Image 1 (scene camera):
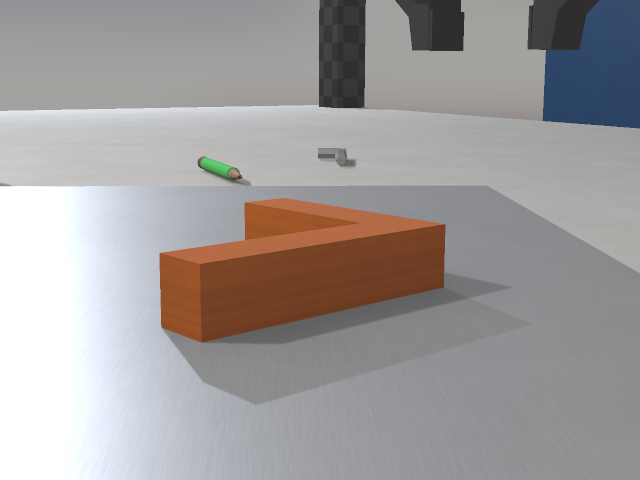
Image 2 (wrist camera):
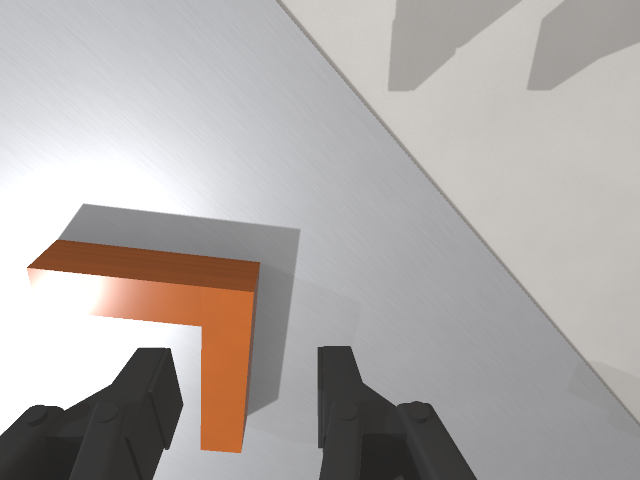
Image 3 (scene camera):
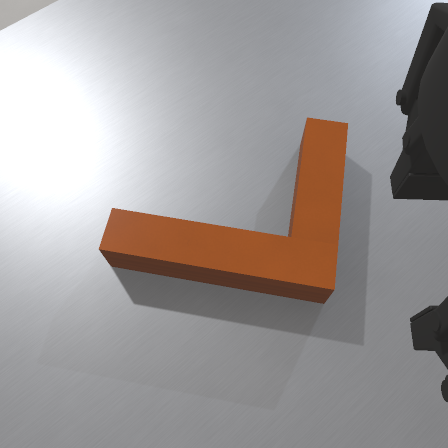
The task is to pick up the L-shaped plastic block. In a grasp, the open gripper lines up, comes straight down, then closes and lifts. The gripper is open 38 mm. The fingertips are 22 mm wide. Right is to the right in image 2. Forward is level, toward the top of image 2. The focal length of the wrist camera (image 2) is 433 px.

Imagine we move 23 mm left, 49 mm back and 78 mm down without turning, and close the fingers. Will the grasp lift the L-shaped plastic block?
Yes.

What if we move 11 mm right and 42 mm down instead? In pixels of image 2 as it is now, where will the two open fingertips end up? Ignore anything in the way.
[241, 287] and [348, 286]

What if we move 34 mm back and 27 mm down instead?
[213, 387] and [317, 386]

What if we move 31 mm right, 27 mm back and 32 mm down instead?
[299, 363] and [403, 362]

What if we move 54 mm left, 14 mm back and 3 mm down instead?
[2, 405] and [132, 404]

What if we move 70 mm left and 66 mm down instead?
[49, 253] and [143, 252]

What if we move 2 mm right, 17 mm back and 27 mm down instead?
[214, 351] and [324, 350]

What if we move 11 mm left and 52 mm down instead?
[188, 271] and [289, 270]

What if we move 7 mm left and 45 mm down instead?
[193, 282] and [298, 282]
